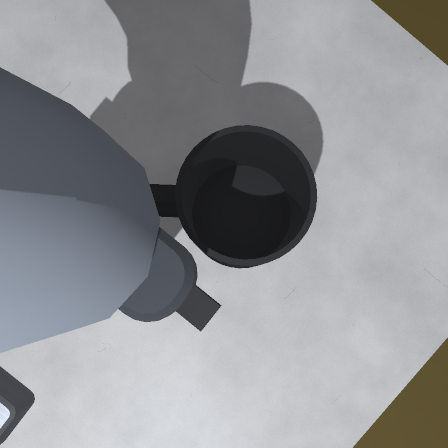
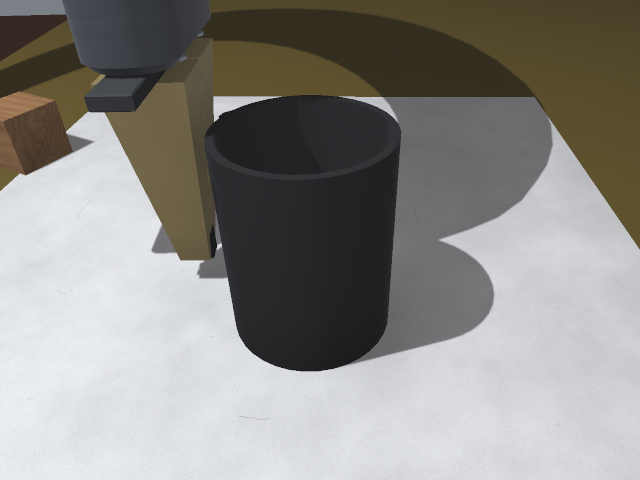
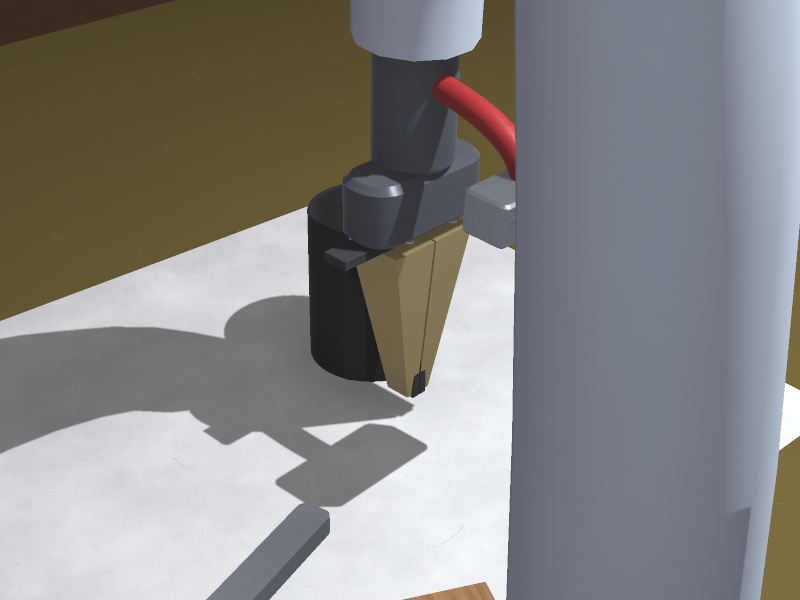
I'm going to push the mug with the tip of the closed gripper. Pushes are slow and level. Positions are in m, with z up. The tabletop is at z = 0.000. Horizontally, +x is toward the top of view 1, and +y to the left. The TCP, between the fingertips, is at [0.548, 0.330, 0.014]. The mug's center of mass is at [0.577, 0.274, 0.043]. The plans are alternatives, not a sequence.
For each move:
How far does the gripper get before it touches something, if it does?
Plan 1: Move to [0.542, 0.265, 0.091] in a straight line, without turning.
About 0.027 m
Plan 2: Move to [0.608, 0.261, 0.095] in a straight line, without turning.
About 0.006 m
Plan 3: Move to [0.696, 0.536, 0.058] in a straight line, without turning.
All the way
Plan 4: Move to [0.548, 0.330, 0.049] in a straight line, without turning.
All the way
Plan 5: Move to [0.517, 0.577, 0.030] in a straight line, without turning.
About 0.186 m
